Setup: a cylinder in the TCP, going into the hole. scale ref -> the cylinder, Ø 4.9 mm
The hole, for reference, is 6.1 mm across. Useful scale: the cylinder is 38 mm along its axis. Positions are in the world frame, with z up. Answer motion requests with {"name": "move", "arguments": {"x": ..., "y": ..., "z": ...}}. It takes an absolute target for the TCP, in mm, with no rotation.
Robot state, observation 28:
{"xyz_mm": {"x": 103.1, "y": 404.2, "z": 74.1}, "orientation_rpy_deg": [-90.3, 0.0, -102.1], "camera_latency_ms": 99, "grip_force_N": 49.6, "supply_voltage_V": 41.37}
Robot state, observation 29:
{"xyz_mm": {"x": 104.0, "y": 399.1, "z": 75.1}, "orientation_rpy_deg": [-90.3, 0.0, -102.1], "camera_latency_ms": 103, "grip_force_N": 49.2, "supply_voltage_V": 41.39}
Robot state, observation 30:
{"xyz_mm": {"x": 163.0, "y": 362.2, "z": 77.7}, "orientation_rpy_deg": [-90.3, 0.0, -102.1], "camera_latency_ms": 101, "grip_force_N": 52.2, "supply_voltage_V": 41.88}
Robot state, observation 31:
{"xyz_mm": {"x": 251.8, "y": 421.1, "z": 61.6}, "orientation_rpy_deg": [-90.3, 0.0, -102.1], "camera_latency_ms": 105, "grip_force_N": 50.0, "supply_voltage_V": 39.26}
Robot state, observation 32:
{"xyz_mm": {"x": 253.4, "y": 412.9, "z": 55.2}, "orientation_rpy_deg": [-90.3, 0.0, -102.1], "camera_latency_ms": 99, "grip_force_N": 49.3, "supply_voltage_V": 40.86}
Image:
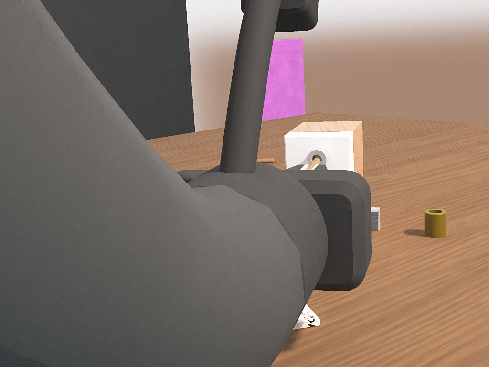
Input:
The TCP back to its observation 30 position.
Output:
{"name": "move", "arguments": {"x": 163.0, "y": 362.2, "z": 77.7}}
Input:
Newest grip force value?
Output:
49.3 N
